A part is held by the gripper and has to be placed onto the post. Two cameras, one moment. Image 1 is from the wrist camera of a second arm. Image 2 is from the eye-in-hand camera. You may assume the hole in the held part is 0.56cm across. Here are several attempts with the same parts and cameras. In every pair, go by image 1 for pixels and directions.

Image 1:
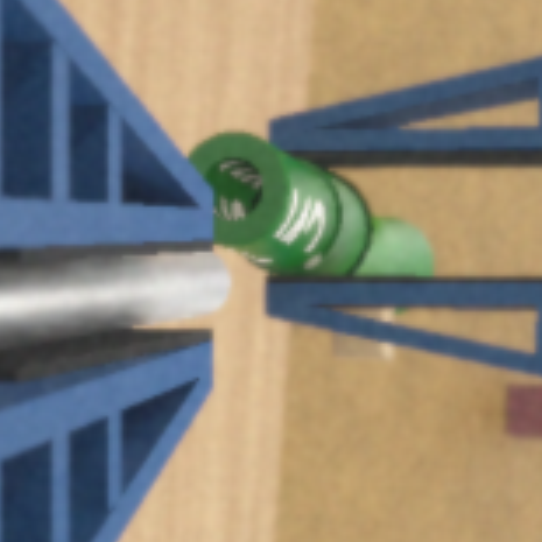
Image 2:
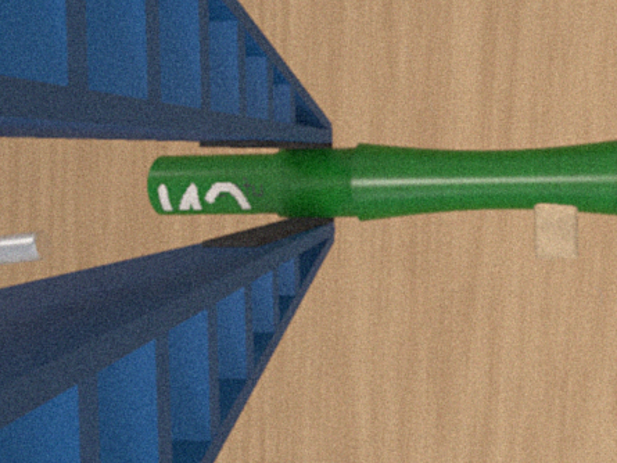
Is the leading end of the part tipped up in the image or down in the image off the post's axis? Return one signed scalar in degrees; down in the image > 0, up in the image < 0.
-6.0
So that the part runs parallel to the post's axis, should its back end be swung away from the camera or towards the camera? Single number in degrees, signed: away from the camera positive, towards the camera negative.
-0.5
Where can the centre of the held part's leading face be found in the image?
[231, 188]
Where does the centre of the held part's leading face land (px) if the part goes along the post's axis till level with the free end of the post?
[162, 182]
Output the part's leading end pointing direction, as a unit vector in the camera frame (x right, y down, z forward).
[-0.17, -0.11, -0.98]
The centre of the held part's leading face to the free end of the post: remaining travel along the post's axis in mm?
21.3 mm

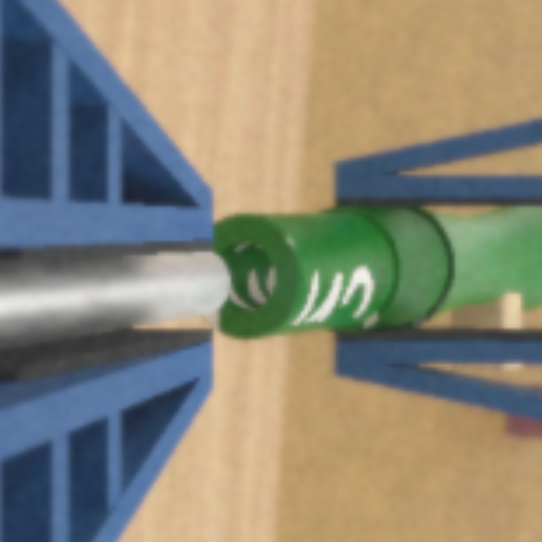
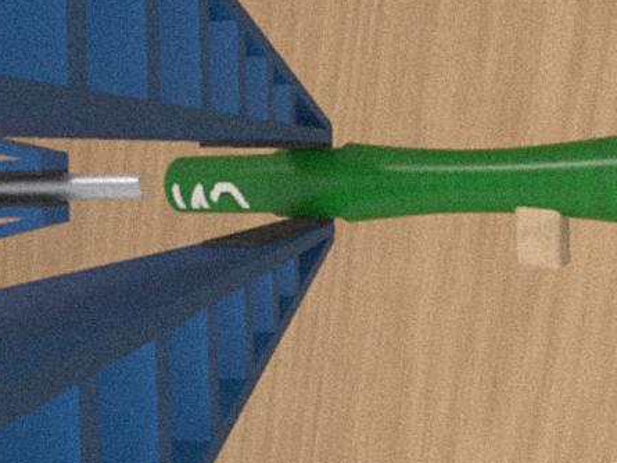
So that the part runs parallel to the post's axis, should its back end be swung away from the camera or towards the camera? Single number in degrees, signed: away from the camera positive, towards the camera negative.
10.2
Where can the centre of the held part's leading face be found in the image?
[243, 276]
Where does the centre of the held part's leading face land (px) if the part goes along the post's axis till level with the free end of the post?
[216, 279]
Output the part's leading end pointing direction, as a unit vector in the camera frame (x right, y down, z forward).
[-0.35, 0.01, -0.94]
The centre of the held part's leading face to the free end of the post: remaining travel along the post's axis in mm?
8.5 mm

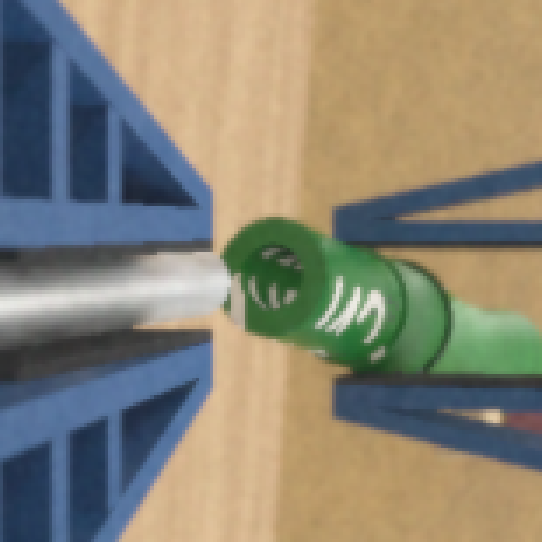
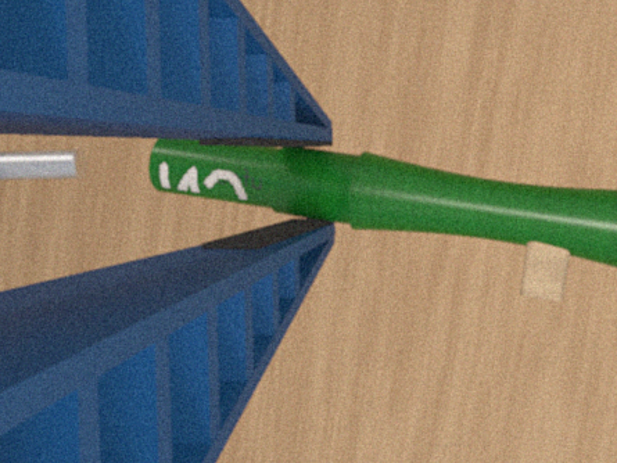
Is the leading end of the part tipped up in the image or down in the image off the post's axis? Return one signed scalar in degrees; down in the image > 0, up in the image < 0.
-9.6
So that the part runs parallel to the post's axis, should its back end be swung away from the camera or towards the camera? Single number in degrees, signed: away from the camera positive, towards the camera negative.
6.1
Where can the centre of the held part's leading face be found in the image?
[271, 276]
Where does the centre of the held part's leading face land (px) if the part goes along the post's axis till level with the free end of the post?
[224, 281]
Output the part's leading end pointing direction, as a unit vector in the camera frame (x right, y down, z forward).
[-0.29, -0.15, -0.94]
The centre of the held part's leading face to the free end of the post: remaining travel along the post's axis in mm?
15.5 mm

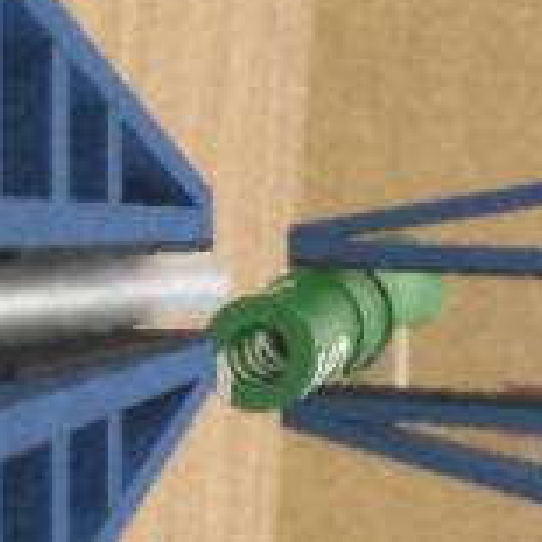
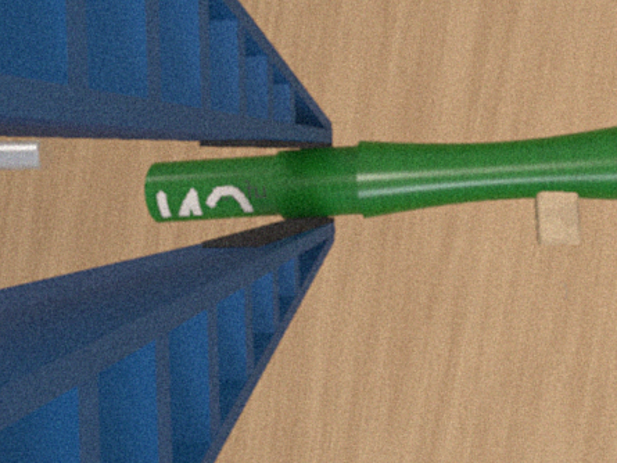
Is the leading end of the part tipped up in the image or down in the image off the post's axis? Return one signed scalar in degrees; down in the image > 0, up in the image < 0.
2.8
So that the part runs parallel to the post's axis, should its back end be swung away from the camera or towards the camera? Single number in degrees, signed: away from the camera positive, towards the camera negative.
-0.5
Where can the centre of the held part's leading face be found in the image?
[257, 354]
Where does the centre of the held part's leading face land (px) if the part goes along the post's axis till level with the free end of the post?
[197, 370]
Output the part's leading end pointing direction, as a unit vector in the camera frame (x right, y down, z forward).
[-0.16, 0.05, -0.99]
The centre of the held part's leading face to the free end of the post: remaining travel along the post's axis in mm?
19.5 mm

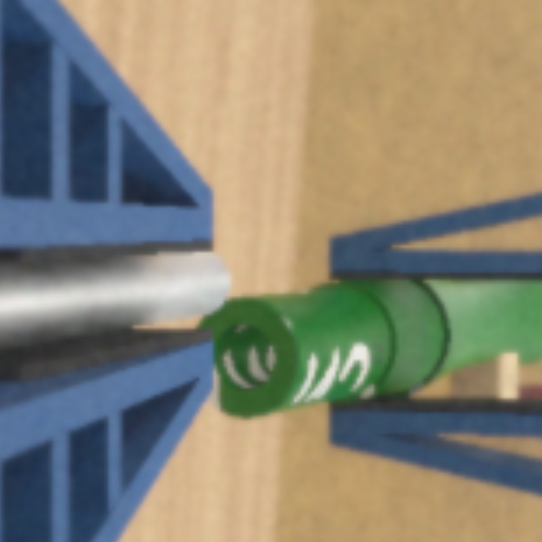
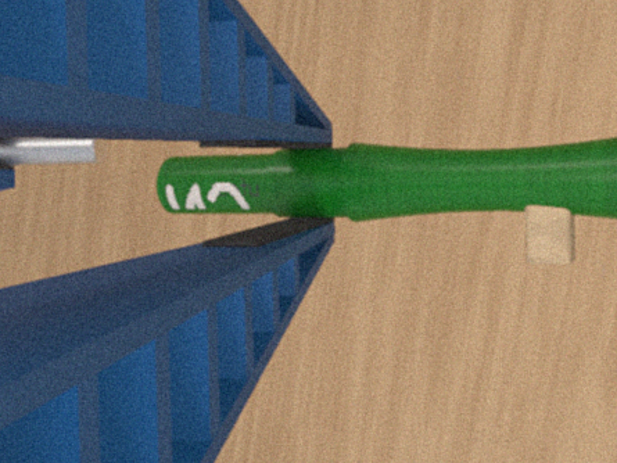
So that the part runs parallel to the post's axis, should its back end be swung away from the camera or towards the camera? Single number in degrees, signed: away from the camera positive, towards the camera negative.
10.4
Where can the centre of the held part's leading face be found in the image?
[243, 357]
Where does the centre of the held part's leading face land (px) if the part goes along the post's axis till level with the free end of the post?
[199, 369]
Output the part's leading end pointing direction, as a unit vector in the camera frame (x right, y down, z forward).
[-0.35, 0.00, -0.94]
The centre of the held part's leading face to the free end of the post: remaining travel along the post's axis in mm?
13.7 mm
